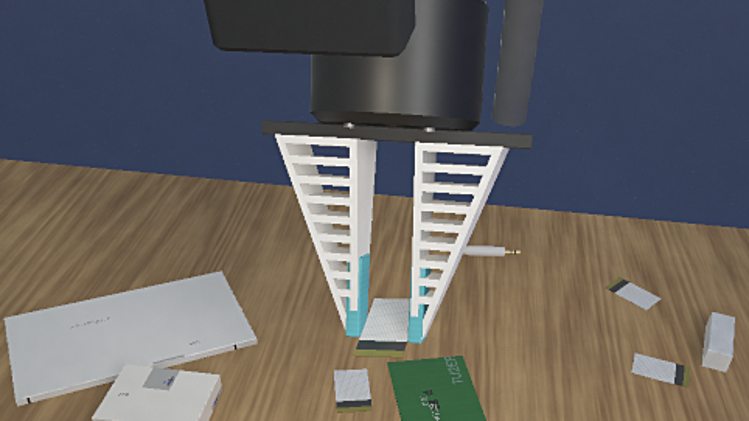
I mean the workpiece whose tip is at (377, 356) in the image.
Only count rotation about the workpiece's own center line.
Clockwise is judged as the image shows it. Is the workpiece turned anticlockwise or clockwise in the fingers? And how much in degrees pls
anticlockwise, 4.8°
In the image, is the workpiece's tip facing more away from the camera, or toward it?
toward
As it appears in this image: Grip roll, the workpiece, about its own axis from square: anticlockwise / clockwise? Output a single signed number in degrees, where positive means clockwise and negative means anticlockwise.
-4.8
